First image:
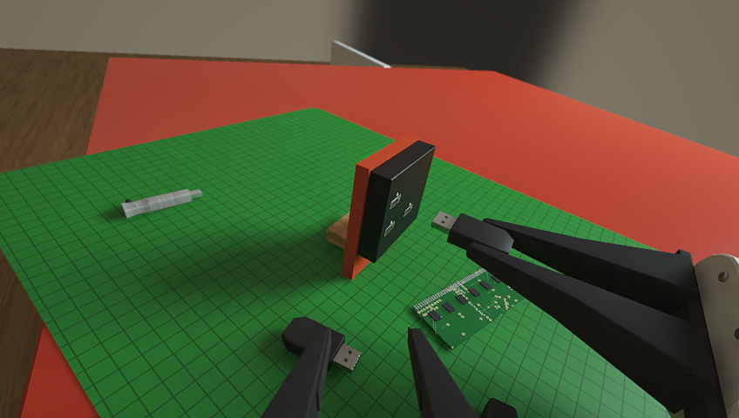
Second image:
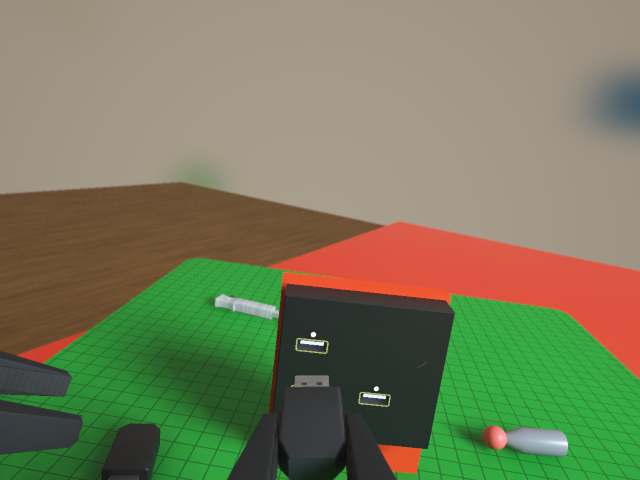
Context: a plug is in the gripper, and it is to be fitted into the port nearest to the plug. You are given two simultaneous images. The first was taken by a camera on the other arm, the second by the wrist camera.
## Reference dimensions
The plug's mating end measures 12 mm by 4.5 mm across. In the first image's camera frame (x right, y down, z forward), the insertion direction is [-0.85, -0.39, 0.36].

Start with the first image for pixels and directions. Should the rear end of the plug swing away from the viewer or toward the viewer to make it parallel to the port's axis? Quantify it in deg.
away, 0.1°

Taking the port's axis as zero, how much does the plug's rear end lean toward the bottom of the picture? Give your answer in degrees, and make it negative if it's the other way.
-0.1

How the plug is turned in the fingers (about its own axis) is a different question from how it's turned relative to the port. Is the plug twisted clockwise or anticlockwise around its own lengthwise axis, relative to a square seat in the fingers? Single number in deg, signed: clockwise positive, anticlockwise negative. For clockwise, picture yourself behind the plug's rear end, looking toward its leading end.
-0.7

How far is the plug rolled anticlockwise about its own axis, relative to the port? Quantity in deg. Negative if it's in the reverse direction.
7.1
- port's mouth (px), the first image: (395, 201)
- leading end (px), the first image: (435, 218)
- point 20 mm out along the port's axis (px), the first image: (424, 213)
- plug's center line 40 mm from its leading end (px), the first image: (501, 247)
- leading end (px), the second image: (311, 380)
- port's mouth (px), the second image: (311, 345)
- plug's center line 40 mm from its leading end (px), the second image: (311, 456)
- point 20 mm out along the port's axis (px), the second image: (311, 370)
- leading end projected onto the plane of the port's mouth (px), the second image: (311, 346)
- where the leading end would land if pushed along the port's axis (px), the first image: (395, 201)

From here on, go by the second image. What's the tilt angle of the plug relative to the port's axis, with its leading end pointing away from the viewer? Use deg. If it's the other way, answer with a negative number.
0.1
